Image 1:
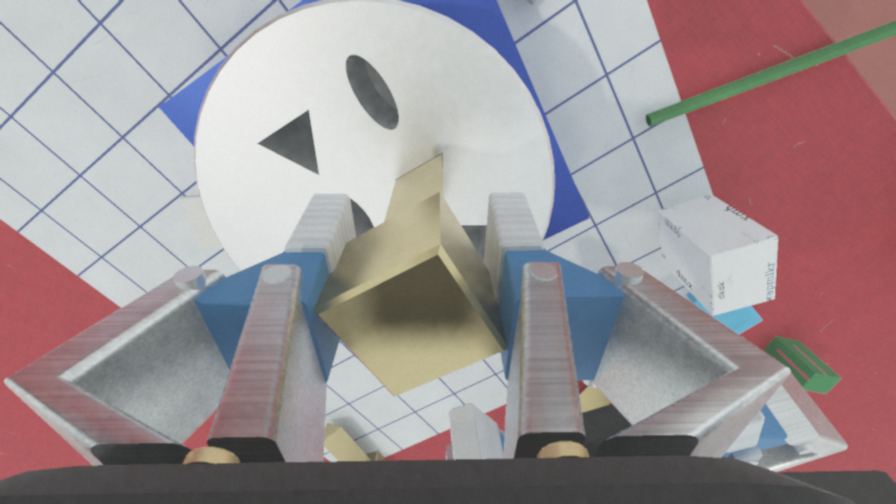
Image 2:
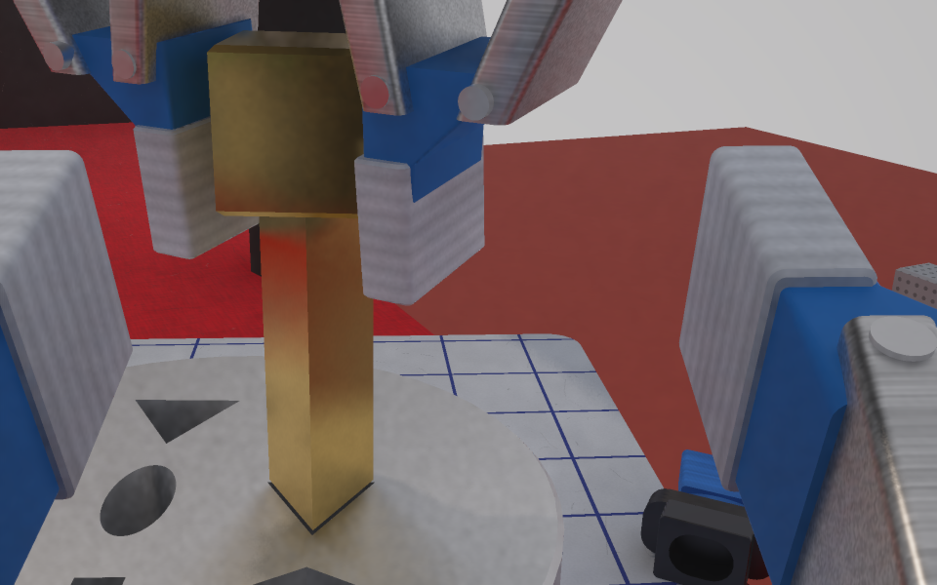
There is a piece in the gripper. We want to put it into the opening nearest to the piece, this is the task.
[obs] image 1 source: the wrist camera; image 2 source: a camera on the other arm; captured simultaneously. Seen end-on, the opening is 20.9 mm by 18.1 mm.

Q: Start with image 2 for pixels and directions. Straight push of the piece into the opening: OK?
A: Yes. It's lined up and straight, so slide it straight in.
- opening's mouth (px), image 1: [426, 180]
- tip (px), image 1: [426, 179]
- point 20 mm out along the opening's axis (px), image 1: [425, 200]
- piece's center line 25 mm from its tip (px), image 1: [424, 206]
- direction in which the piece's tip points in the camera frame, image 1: [-0.02, -0.50, 0.87]
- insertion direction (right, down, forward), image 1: [-0.02, -0.50, 0.87]
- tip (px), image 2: [318, 497]
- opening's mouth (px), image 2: [318, 498]
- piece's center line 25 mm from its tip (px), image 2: [316, 377]
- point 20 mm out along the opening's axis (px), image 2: [316, 403]
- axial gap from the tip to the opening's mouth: 0.2 mm
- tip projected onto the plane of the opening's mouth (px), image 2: [318, 498]
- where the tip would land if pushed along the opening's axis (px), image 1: [426, 179]
